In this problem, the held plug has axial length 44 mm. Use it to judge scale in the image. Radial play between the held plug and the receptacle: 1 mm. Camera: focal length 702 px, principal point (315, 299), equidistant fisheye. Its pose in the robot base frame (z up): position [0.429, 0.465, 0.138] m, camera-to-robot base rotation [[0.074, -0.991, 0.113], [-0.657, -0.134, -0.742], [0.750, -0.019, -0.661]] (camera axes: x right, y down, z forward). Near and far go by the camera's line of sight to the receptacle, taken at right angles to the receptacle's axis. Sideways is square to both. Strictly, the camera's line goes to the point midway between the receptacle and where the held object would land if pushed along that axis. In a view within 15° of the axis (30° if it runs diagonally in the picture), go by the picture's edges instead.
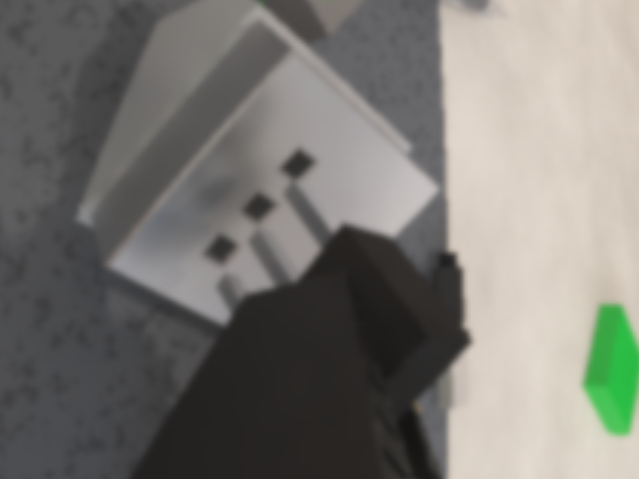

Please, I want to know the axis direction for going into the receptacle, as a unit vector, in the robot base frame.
[0.66, -0.17, -0.74]
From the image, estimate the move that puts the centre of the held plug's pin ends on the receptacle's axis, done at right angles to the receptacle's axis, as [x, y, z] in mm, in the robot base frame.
[0.3, -3.7, 1.1]
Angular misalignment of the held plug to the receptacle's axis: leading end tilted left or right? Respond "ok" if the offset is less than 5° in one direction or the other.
ok
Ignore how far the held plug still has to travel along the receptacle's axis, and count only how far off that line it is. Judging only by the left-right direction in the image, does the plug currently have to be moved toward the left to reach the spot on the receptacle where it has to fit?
No
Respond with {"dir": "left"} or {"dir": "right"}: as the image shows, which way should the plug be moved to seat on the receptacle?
{"dir": "right"}
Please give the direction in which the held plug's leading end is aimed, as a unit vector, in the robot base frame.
[0.73, 0.01, -0.69]
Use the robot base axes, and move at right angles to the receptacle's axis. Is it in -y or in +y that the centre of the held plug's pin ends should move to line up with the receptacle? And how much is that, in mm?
4 mm -y
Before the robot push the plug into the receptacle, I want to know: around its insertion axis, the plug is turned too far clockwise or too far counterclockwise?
Too far counterclockwise
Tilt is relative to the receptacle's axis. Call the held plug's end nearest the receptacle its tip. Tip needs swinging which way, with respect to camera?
Away from the camera.
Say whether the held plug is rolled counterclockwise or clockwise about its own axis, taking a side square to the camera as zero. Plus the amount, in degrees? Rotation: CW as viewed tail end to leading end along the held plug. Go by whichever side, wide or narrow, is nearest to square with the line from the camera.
32° counterclockwise
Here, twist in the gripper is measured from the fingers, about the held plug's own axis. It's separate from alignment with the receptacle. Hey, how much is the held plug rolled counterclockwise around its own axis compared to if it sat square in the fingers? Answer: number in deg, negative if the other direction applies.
30
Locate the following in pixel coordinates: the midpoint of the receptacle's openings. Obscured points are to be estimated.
(259, 210)
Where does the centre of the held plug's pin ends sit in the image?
(259, 236)
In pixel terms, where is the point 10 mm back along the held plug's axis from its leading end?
(282, 272)
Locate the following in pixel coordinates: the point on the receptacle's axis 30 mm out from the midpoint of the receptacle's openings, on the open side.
(317, 300)
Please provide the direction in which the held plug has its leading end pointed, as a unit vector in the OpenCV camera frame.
[-0.47, -0.71, 0.53]
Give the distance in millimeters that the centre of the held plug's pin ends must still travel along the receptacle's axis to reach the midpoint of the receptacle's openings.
10 mm
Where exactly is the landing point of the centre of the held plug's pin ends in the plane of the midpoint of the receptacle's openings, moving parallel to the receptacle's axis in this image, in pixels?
(242, 208)
